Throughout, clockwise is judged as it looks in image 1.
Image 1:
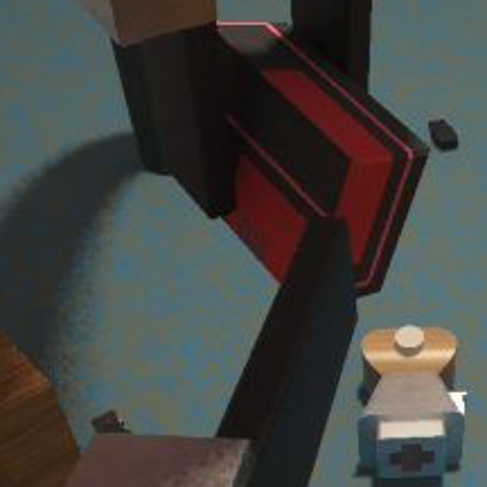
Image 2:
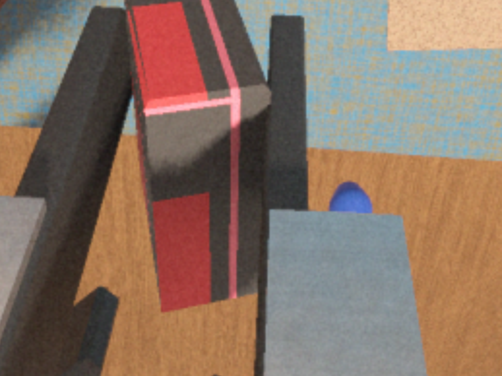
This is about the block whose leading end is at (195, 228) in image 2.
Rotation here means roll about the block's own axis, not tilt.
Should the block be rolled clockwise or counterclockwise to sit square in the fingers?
counterclockwise

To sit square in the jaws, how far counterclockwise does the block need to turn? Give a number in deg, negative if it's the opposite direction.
16
